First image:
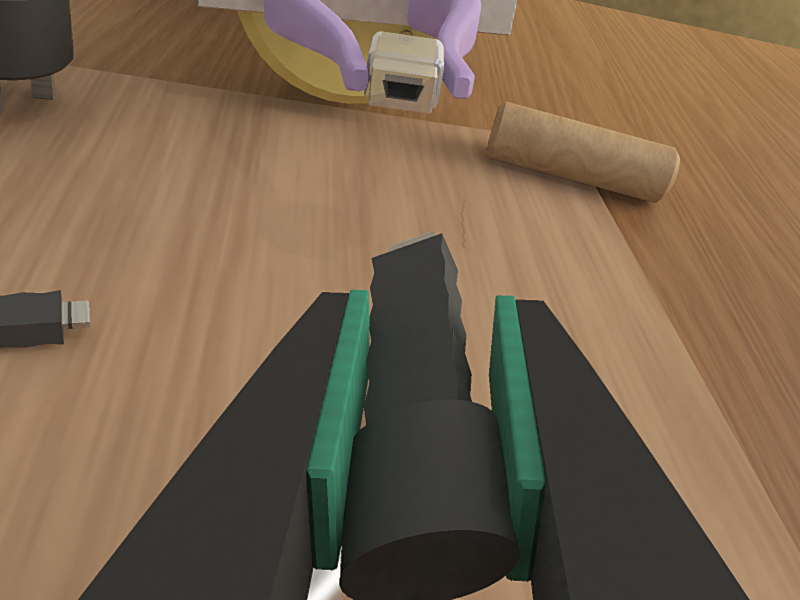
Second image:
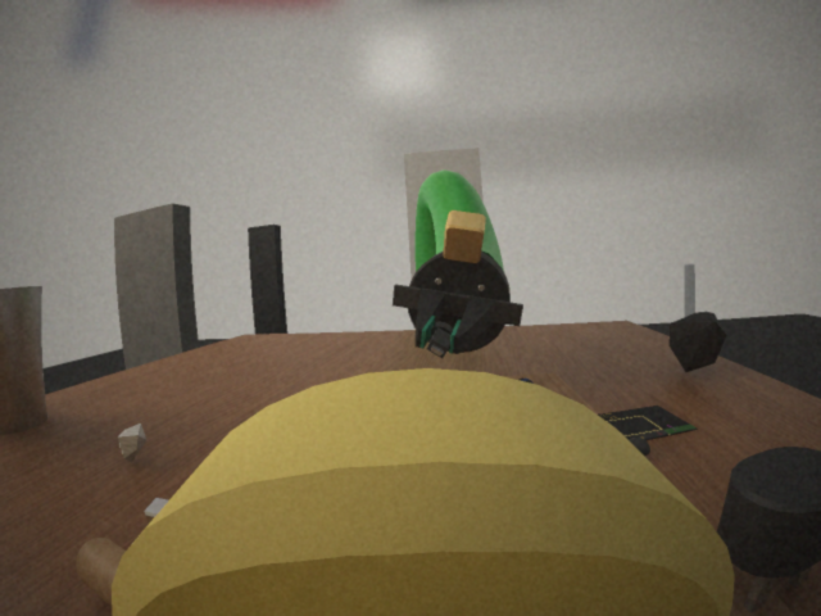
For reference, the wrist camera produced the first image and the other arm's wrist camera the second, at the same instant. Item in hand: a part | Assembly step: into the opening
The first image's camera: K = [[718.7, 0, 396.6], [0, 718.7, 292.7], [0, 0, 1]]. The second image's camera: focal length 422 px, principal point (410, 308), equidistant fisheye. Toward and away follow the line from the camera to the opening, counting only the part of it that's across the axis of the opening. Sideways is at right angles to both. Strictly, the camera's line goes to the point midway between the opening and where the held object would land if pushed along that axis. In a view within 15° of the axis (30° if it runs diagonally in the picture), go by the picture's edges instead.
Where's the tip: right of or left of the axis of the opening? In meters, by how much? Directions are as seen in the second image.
0.0034 m left
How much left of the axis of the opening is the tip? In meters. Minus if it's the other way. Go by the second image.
0.0034
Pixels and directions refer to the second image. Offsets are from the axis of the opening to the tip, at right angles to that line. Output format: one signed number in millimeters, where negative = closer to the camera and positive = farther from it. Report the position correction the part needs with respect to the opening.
-2.8
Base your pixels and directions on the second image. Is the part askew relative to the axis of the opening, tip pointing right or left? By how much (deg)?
2.4° right
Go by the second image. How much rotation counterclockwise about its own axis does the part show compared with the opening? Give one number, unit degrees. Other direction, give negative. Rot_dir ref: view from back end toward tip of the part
29.7
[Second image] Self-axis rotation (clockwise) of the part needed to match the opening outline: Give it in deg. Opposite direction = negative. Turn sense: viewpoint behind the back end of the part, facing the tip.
29.7
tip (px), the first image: (414, 244)
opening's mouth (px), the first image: (402, 91)
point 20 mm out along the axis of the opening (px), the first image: (398, 125)
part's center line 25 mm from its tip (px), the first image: (418, 352)
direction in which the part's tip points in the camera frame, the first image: [0.00, -0.57, 0.82]
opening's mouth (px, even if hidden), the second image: (423, 391)
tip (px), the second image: (436, 351)
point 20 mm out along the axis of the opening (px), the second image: (431, 375)
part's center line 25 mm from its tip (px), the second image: (440, 340)
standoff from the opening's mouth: 0.0631 m
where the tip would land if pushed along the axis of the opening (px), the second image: (413, 392)
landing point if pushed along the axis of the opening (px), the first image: (421, 98)
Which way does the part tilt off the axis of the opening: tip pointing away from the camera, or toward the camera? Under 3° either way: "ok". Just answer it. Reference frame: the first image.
ok
